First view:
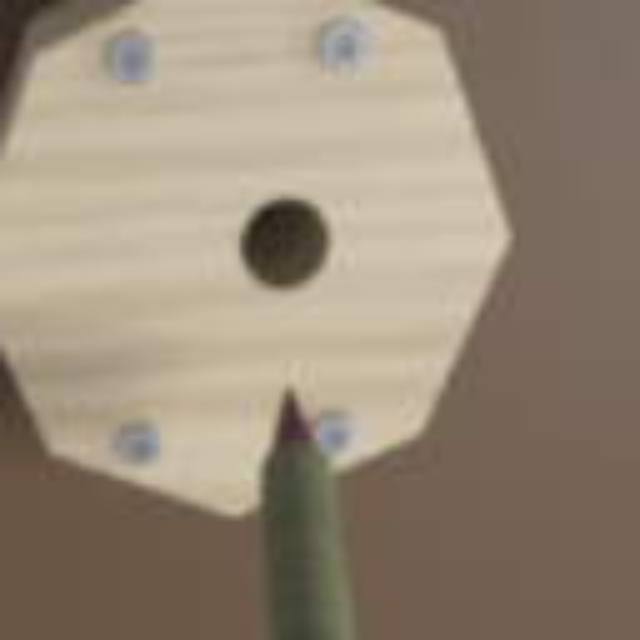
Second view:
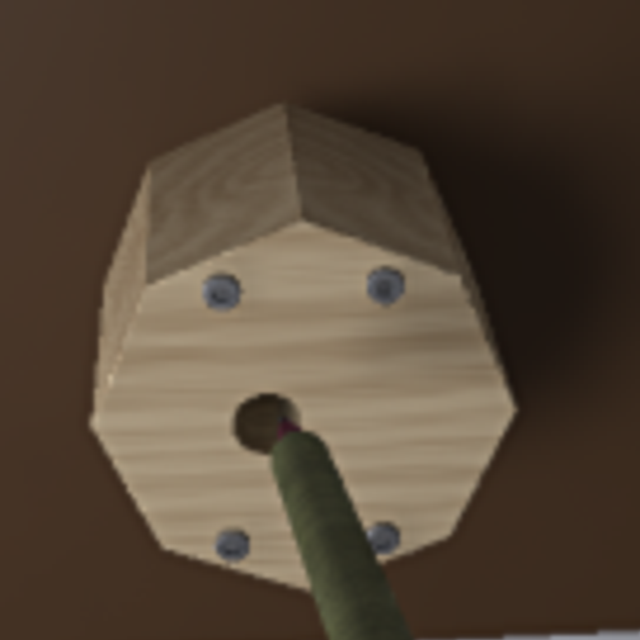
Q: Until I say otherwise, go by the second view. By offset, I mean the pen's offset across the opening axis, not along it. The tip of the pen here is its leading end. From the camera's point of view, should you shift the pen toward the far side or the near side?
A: The far side
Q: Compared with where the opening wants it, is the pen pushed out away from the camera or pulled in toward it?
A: Pulled in
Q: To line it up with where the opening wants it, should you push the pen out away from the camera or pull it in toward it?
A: Push out
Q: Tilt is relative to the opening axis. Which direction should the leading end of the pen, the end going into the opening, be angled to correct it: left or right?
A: right
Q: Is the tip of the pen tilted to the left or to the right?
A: The tip is tilted to the left.
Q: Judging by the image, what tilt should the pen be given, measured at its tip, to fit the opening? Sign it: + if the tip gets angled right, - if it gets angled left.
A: 5°
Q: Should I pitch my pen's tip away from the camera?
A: No.
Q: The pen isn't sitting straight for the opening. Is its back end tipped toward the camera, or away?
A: Toward
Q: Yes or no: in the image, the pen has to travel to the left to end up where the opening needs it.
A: Yes
